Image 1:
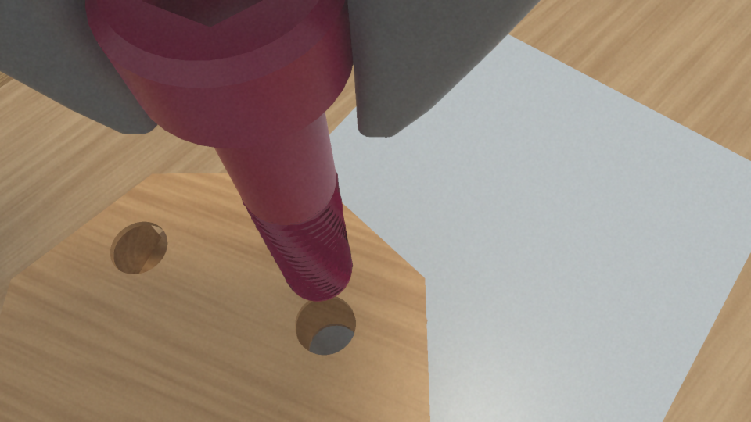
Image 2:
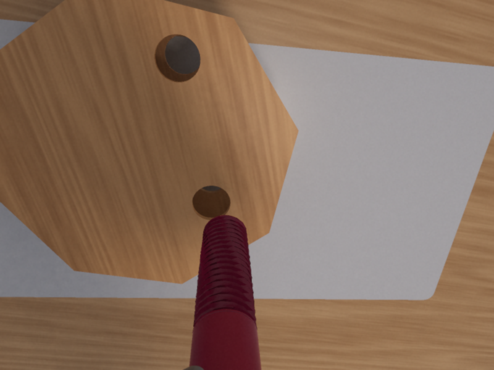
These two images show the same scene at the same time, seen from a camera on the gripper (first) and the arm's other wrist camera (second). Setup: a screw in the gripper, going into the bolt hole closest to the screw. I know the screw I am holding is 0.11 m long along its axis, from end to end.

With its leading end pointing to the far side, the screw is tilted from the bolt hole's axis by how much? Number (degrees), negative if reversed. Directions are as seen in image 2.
-1.3
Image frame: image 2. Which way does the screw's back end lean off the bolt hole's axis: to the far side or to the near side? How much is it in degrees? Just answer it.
Far side, 1.3 degrees
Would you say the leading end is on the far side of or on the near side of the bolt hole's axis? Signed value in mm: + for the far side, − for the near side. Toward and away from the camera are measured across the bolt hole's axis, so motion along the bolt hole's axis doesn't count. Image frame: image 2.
-2.2
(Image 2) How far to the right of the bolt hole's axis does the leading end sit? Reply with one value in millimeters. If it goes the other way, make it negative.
6.1
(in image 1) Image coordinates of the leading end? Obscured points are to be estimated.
[319, 269]
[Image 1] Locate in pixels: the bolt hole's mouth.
[325, 324]
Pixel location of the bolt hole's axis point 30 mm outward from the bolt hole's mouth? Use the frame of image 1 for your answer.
[315, 296]
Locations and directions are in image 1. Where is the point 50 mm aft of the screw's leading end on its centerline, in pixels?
[292, 194]
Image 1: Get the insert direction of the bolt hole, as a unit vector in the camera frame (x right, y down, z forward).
[0.02, 0.44, 0.90]
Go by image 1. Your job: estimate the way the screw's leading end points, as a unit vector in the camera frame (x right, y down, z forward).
[0.02, 0.41, 0.91]
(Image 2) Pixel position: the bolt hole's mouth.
[211, 203]
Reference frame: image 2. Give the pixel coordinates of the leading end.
[224, 233]
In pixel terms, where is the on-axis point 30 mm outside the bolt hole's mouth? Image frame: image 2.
[211, 231]
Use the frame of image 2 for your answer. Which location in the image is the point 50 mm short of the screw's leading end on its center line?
[225, 317]
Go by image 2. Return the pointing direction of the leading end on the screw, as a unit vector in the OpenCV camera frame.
[-0.06, -0.41, 0.91]
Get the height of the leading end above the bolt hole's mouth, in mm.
35.6 mm
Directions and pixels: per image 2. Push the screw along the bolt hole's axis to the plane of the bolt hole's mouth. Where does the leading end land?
[222, 199]
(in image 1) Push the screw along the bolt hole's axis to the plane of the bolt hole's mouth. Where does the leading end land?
[330, 306]
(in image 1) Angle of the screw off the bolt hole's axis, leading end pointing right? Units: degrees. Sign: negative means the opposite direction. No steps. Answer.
0.8
